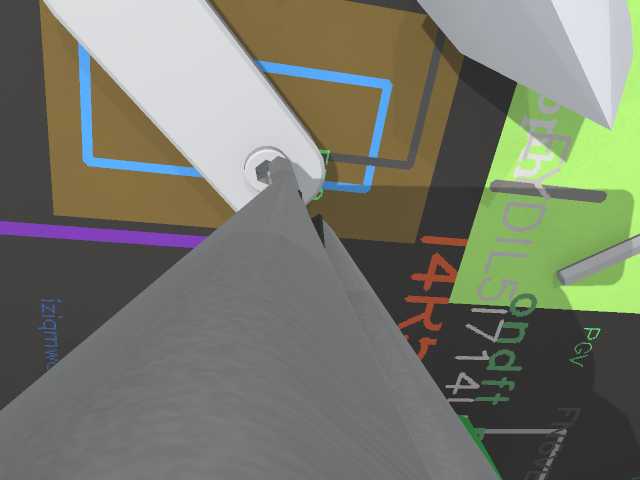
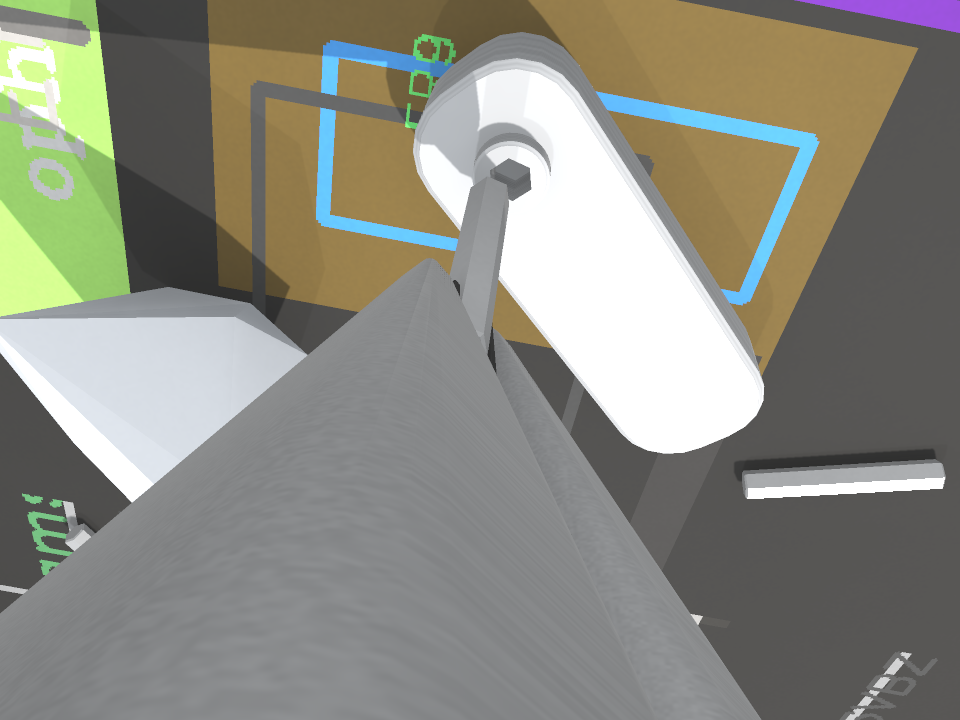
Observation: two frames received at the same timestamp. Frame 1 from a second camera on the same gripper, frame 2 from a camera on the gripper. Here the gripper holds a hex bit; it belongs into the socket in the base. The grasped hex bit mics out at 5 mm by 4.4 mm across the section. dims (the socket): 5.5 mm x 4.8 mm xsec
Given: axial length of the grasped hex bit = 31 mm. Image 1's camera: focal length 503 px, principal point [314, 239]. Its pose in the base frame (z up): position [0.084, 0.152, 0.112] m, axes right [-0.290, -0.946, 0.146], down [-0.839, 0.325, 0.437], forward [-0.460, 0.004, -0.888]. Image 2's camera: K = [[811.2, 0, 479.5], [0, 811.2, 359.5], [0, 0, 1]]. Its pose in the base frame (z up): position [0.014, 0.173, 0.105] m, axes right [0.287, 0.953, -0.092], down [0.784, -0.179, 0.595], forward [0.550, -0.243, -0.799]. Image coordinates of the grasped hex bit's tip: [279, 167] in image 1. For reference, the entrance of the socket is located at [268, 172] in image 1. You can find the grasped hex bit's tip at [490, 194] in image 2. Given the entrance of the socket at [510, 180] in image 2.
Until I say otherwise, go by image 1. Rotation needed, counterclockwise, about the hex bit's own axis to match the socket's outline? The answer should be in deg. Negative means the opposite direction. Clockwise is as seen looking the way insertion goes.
-1.4

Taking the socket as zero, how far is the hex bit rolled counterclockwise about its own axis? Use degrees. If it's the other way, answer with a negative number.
1.4

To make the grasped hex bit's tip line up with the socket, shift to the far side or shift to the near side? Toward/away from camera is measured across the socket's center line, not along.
far side

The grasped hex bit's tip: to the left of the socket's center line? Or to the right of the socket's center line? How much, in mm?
3 mm right

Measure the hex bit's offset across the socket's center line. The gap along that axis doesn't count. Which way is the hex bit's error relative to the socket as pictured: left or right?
Right

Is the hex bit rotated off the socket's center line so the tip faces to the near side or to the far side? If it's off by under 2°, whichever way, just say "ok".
ok
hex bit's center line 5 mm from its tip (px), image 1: [282, 175]
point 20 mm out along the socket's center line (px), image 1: [275, 210]
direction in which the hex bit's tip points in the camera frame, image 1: [-0.15, -0.44, 0.89]
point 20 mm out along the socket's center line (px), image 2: [498, 263]
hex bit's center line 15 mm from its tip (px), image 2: [478, 256]
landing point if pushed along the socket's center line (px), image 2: [491, 190]
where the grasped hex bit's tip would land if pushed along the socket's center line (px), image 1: [279, 165]

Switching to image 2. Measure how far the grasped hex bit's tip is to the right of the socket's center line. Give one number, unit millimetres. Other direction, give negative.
-2

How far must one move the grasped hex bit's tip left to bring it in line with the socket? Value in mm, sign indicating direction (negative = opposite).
-2
